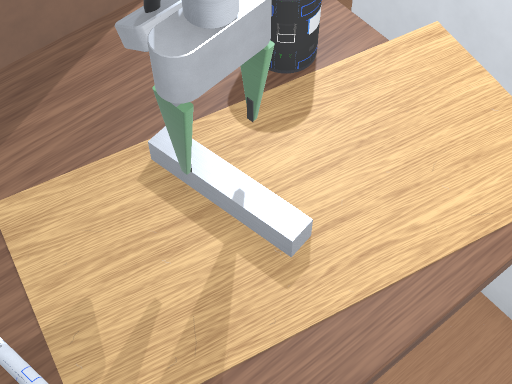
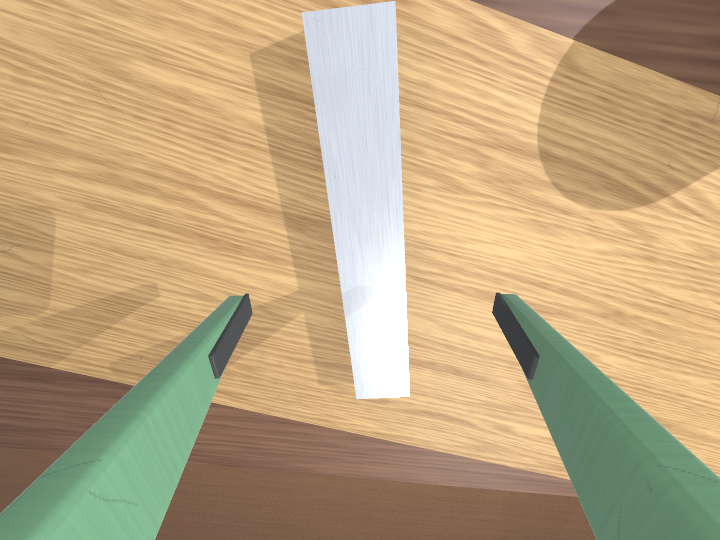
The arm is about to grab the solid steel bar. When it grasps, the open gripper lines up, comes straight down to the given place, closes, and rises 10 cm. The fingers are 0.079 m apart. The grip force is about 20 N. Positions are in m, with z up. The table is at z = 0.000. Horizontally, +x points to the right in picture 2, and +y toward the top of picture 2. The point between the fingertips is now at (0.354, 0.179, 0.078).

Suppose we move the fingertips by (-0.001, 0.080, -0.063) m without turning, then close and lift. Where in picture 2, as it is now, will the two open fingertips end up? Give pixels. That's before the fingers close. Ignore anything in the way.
(267, 35) and (476, 29)

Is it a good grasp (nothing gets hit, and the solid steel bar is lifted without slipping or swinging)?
No

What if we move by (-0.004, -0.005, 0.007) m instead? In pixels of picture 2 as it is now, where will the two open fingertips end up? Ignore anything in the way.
(233, 328) and (483, 327)
